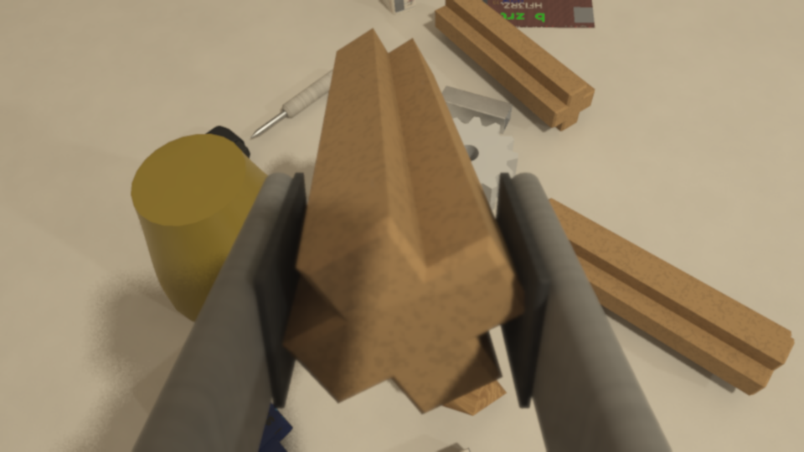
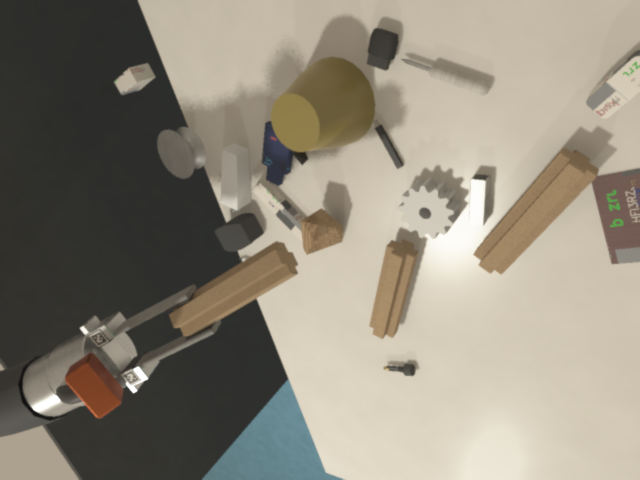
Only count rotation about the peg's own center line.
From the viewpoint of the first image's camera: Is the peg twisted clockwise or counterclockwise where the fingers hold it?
counterclockwise
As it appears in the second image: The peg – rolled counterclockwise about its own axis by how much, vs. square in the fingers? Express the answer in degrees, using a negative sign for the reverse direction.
-31
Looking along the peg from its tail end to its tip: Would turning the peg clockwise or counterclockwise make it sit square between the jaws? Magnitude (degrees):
31° clockwise
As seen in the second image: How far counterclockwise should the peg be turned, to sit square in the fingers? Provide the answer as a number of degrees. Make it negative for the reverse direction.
31
